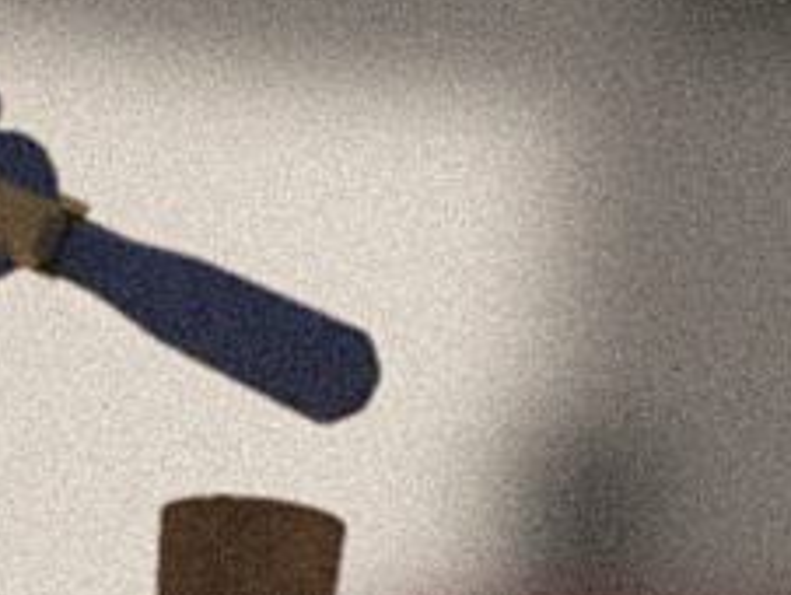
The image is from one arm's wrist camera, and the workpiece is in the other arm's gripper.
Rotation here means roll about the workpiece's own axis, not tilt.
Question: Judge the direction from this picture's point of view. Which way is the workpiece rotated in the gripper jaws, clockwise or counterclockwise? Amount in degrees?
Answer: 5 degrees clockwise
